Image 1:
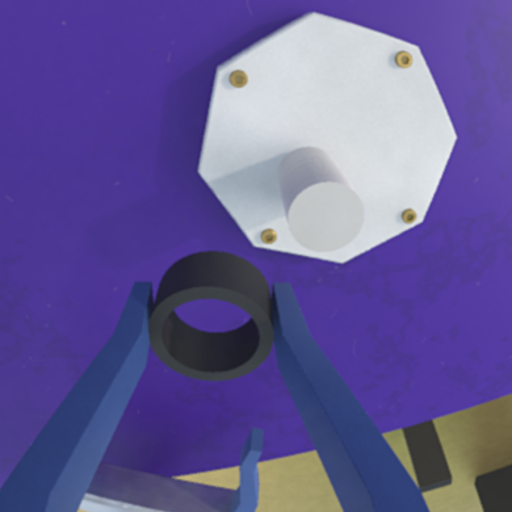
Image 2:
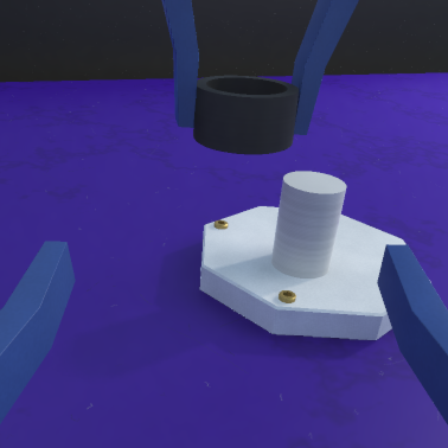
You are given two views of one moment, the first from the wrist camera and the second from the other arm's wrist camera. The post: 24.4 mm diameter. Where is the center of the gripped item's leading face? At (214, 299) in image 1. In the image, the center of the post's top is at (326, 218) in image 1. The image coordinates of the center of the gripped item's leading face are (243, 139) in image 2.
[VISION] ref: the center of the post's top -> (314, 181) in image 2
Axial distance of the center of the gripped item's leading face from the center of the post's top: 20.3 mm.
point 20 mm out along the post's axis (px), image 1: (340, 251)
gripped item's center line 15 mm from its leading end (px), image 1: (210, 334)
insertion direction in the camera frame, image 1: [0.02, -0.63, 0.78]
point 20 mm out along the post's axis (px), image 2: (324, 129)
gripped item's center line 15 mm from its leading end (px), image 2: (246, 91)
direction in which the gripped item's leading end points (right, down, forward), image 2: [-0.06, 0.85, 0.52]
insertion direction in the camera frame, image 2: [-0.09, 0.86, 0.51]
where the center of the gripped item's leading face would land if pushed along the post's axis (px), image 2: (237, 197)
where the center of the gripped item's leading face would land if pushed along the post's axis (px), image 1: (215, 261)

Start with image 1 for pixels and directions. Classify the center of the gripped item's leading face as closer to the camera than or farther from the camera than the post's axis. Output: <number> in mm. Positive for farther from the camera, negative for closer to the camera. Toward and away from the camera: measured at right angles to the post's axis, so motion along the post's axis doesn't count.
8.9

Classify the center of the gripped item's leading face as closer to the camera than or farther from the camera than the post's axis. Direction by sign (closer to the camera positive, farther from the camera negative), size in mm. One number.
-8.9

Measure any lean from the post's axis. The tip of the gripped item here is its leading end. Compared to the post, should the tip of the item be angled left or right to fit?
Left.

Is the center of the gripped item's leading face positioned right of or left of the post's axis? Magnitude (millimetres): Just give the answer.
left, 36.8 mm

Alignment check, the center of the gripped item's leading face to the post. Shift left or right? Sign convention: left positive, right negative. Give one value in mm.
-36.8
